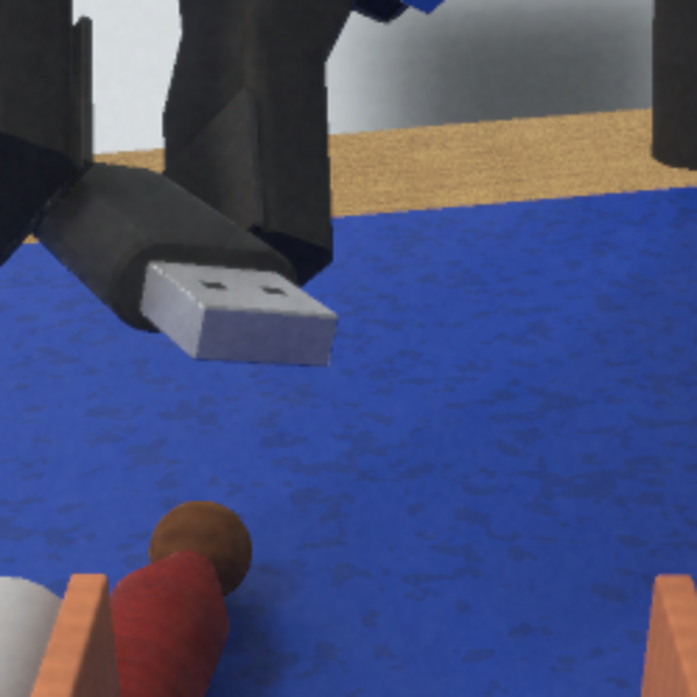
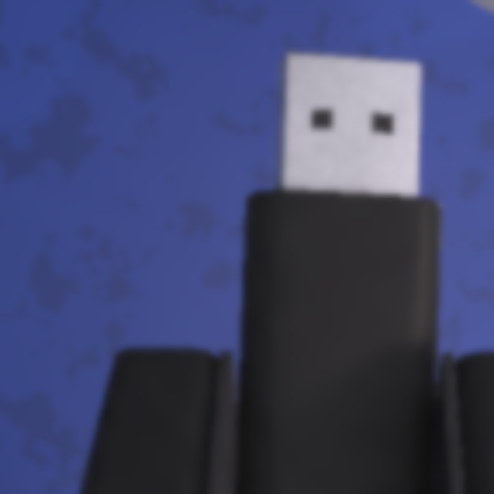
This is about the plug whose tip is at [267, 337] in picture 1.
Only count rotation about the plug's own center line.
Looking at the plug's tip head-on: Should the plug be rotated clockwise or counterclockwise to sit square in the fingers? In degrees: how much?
clockwise, 12°
